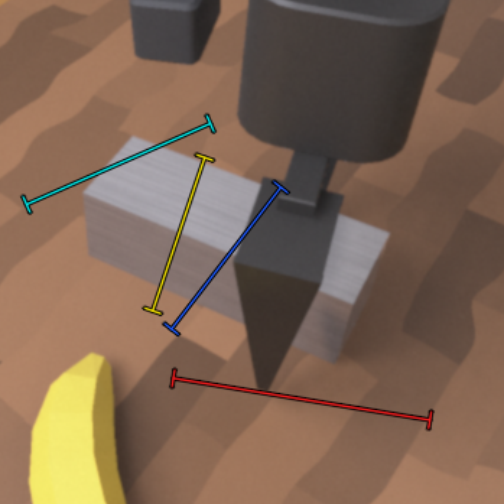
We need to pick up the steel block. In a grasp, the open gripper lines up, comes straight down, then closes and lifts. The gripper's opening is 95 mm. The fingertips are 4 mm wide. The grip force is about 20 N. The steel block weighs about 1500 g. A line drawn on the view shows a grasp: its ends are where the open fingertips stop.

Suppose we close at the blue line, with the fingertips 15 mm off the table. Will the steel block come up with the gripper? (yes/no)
yes
